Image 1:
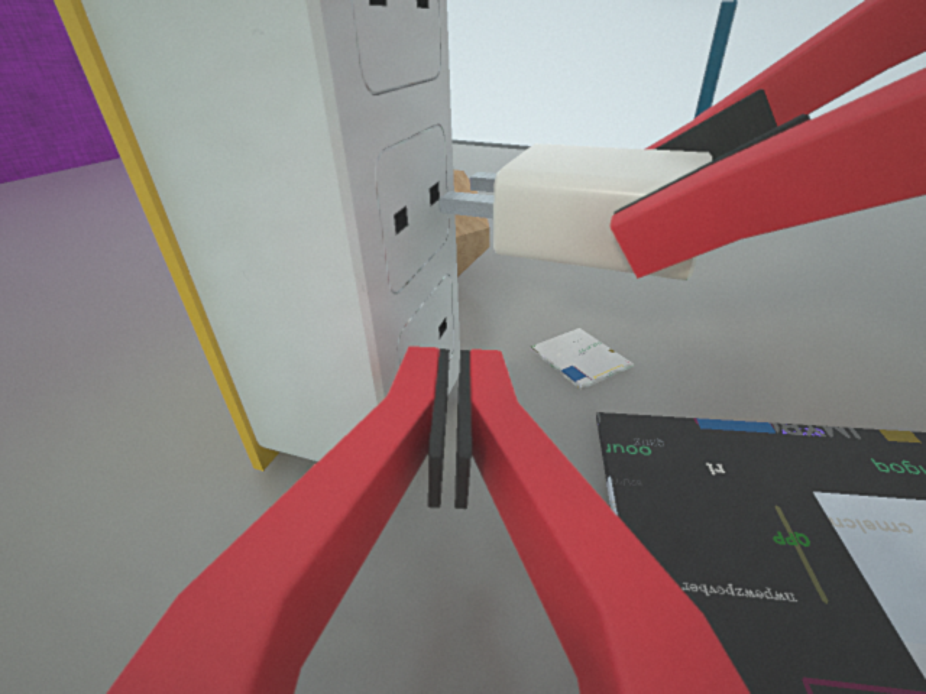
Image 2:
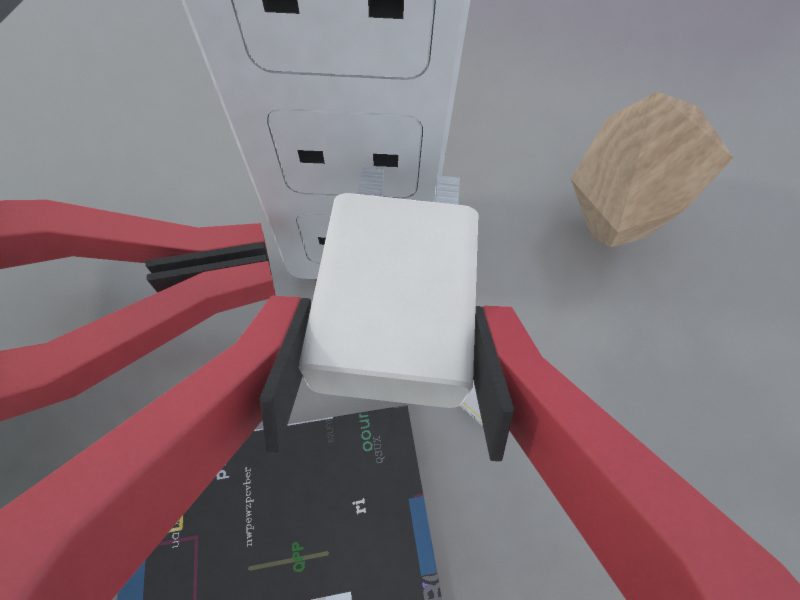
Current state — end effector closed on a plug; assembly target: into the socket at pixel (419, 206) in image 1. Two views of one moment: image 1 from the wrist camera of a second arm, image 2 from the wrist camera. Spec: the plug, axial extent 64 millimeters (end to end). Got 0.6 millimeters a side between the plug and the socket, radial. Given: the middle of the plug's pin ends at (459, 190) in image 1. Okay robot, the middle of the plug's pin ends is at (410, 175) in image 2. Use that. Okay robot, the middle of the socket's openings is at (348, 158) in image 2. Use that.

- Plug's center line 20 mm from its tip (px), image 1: (526, 197)
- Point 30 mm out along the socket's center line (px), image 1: (533, 215)
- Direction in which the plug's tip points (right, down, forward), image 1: [-0.92, -0.20, 0.33]
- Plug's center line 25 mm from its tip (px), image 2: (402, 247)
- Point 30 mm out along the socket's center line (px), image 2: (338, 243)
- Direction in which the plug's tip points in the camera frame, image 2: [0.10, -0.89, 0.45]
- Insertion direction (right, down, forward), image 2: [0.03, -0.89, 0.45]
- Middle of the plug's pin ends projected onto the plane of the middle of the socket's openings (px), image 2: (411, 164)
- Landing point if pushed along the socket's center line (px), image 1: (444, 189)

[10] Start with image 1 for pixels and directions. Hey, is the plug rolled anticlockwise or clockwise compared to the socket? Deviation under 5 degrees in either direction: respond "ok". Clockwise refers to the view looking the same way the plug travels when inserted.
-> ok

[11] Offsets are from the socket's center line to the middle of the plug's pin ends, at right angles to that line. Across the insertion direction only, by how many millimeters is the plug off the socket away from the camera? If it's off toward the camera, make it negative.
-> +18.0 mm

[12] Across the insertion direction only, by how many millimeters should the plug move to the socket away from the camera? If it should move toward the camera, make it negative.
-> -18.0 mm

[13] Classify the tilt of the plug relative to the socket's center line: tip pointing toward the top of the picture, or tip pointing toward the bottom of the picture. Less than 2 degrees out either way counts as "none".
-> none

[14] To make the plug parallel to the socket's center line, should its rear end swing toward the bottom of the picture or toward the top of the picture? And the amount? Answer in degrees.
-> 1 degree up

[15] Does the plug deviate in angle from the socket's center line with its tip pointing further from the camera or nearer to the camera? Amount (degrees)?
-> 4 degrees further

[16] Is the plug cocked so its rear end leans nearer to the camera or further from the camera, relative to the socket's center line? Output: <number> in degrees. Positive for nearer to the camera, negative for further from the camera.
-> 4

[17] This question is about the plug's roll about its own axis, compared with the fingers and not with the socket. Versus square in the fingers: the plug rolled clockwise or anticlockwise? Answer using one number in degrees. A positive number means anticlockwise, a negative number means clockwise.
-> 0

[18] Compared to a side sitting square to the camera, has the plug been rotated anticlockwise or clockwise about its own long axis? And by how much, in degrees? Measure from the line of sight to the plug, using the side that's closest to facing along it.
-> 17 degrees anticlockwise

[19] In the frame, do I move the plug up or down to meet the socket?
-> down

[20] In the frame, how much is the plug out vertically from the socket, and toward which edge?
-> 4.8 mm, toward the top edge

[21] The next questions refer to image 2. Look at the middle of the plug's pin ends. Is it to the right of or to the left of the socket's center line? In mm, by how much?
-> 18.6 mm right

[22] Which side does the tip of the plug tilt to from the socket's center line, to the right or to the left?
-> Right

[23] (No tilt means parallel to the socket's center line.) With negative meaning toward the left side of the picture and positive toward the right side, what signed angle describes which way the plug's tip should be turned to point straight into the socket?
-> -4°
